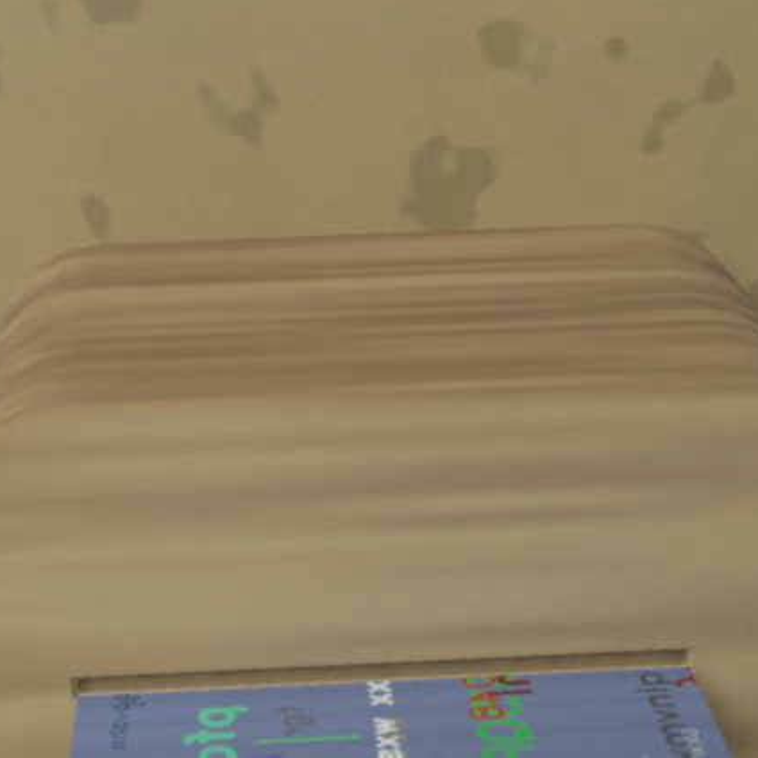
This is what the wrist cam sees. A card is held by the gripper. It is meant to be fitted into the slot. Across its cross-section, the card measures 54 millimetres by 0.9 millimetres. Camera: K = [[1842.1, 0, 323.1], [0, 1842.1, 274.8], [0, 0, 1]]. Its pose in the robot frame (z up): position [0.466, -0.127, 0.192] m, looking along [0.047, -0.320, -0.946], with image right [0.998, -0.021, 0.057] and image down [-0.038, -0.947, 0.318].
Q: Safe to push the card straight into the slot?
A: Yes. It's lined up and straight, so push it straight in.

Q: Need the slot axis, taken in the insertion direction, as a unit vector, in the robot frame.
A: [0.00, 0.00, -1.00]

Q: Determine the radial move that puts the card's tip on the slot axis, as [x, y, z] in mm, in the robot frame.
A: [0.2, -0.1, 0.0]

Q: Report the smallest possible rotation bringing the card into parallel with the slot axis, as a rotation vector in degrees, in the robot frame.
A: [0, 0, 0]
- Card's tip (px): (385, 684)
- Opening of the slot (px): (386, 675)
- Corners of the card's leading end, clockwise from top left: (93, 693), (673, 665), (672, 674), (93, 702)
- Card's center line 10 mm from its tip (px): (395, 747)
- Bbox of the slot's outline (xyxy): [88, 654, 679, 696]
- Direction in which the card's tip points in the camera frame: [-0.06, -0.32, 0.95]
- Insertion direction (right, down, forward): [-0.06, -0.32, 0.95]
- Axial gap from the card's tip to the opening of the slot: 1.6 mm
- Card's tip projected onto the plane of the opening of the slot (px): (383, 674)
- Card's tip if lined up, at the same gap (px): (387, 685)
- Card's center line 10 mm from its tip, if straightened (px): (395, 747)
